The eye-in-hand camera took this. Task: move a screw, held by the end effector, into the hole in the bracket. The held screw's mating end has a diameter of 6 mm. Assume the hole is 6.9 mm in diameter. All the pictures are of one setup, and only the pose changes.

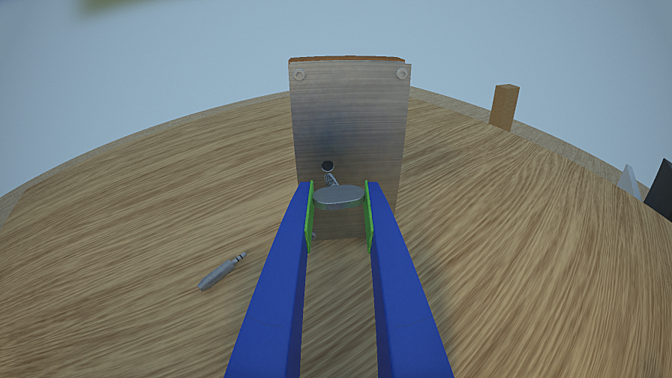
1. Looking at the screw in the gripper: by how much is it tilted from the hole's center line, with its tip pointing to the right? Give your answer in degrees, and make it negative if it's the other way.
-9

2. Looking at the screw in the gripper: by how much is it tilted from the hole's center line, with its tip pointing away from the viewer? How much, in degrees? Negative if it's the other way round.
8

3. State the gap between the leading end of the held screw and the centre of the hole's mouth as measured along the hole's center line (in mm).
7.4 mm

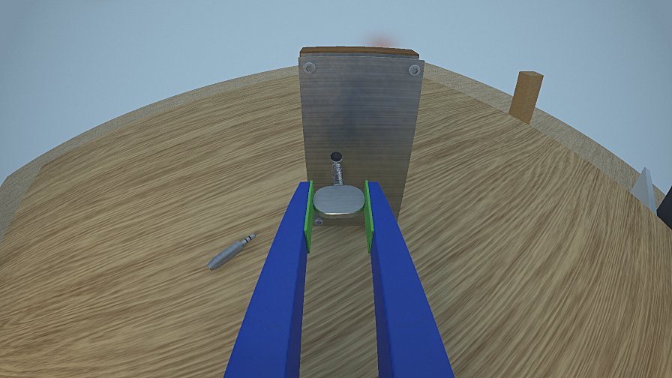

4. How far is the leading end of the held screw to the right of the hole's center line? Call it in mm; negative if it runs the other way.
0.0

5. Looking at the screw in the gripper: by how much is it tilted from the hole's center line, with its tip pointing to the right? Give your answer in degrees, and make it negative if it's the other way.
-3

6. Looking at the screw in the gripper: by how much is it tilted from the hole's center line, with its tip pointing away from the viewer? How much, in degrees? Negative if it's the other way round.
-7

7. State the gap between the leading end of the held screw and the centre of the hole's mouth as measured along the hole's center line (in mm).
11.9 mm

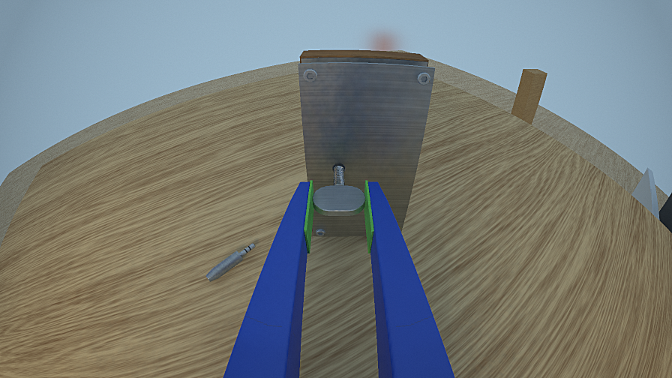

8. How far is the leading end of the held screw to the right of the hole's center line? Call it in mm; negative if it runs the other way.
0.0

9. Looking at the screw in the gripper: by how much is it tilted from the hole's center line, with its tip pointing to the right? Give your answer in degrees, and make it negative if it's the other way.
0

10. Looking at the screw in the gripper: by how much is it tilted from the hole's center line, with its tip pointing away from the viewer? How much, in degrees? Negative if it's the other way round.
0

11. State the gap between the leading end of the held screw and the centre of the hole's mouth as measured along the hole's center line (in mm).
1.0 mm

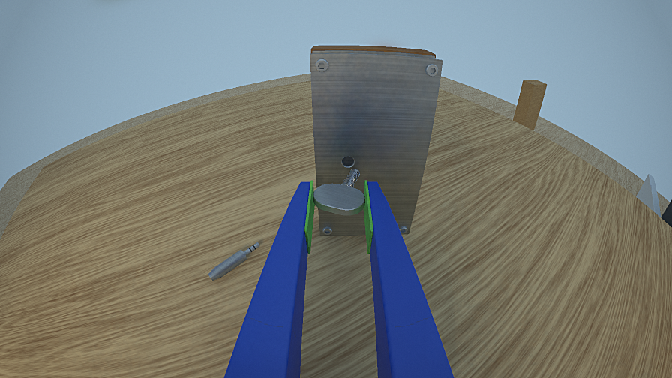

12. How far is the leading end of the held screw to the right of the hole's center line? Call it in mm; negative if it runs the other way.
3.5

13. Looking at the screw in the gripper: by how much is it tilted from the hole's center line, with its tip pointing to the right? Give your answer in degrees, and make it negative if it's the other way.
21

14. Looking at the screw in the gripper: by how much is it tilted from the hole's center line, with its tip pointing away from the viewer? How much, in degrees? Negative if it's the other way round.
4

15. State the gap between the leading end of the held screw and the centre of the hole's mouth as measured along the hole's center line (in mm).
3.5 mm

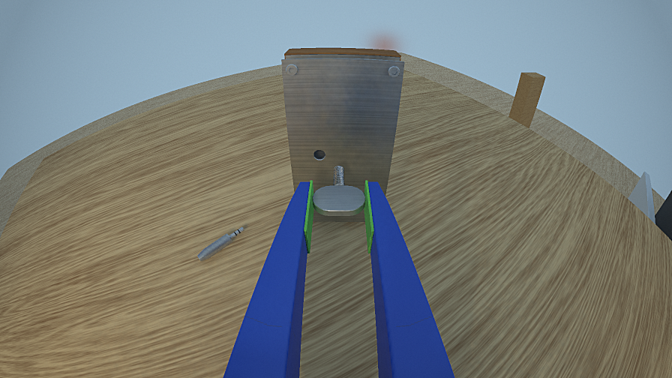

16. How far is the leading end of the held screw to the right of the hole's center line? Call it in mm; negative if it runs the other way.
11.9

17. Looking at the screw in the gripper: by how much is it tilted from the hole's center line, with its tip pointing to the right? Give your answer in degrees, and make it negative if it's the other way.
0

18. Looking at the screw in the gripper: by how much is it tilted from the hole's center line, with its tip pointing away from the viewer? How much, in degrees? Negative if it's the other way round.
0

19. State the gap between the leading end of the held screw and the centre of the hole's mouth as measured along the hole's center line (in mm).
17.1 mm

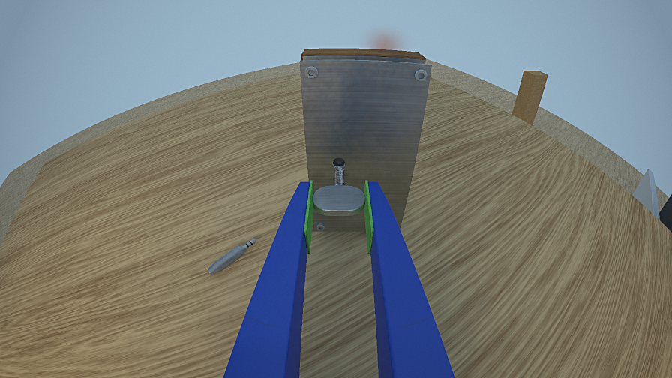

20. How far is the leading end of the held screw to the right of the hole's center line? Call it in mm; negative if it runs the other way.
0.0

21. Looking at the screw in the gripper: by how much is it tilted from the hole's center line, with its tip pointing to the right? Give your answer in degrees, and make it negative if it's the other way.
0

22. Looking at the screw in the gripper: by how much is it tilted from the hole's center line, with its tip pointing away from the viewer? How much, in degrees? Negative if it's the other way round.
0

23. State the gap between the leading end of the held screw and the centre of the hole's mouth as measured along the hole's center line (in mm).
6.1 mm

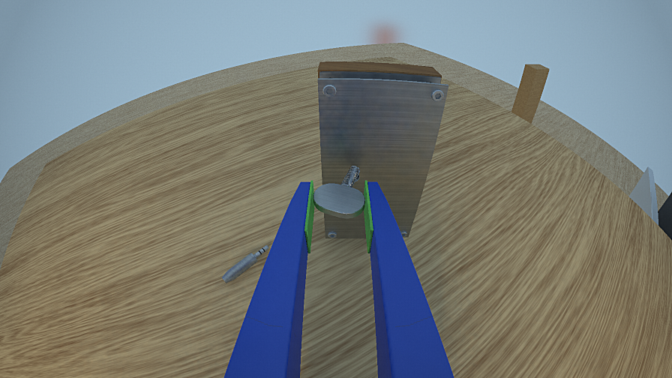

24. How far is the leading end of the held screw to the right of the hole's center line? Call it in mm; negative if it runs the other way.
1.3

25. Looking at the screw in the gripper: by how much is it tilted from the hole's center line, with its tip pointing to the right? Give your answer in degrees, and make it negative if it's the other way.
21

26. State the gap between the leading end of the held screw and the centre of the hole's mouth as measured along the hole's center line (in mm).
4.5 mm
